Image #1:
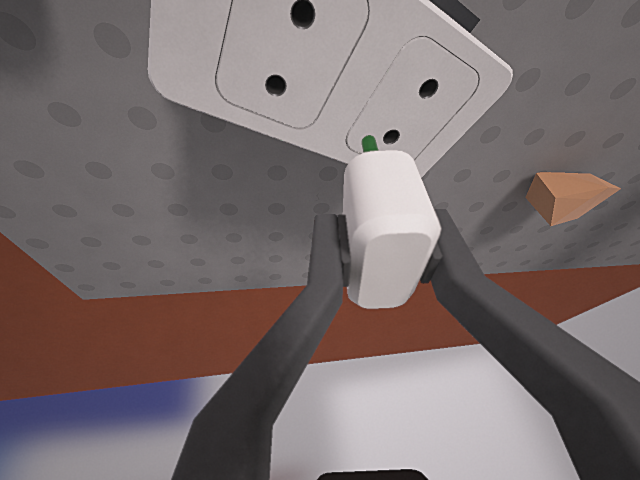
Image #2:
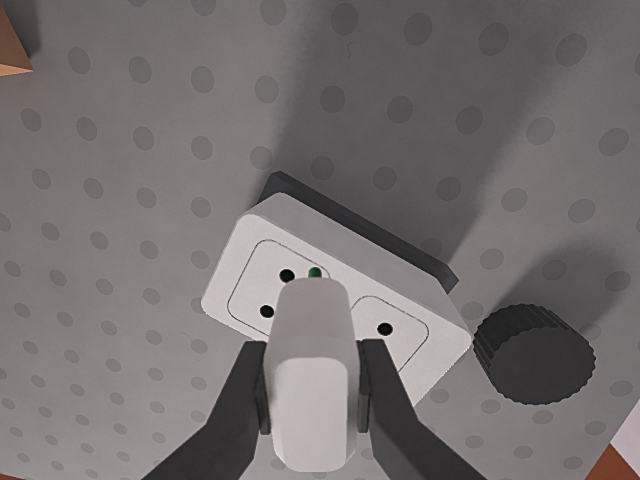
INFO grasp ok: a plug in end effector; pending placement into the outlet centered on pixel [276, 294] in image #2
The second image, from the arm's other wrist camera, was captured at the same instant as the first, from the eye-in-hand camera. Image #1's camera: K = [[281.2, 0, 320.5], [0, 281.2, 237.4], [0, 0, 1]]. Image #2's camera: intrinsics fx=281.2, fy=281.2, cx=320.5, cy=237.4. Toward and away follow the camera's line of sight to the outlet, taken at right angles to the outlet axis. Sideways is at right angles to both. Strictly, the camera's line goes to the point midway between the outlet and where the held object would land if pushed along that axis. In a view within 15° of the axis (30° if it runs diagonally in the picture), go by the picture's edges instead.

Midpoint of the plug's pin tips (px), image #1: (365, 166)
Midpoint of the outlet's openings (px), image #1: (408, 114)
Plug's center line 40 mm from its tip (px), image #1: (386, 265)
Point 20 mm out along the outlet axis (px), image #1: (430, 150)
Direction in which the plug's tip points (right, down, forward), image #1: [-0.03, -0.77, 0.64]
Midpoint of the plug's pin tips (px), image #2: (315, 296)
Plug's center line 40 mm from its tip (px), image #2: (313, 405)
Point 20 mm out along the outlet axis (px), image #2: (261, 323)
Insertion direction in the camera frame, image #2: [0.11, -0.31, 0.95]
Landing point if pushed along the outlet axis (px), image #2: (320, 277)
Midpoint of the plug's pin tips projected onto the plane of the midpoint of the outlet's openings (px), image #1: (356, 140)

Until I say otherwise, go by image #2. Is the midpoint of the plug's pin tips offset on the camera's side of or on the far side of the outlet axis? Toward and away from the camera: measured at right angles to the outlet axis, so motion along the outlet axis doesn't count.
Camera's side

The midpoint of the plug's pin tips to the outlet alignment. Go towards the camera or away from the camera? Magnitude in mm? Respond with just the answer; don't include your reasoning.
Away, 14 mm

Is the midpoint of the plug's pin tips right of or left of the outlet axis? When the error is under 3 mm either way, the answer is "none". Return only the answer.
Right

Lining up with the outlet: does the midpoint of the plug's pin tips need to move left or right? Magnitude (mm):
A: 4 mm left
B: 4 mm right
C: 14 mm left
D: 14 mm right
C

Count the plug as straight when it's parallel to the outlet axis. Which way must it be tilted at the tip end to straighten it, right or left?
right

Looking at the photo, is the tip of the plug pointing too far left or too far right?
It's pointing too far left.

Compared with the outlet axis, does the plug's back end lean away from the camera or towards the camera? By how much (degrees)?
Away, 1°

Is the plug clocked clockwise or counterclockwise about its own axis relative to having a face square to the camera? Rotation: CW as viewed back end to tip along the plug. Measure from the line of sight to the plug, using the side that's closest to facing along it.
Counterclockwise

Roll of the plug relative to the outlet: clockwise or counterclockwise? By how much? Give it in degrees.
Counterclockwise, 30°
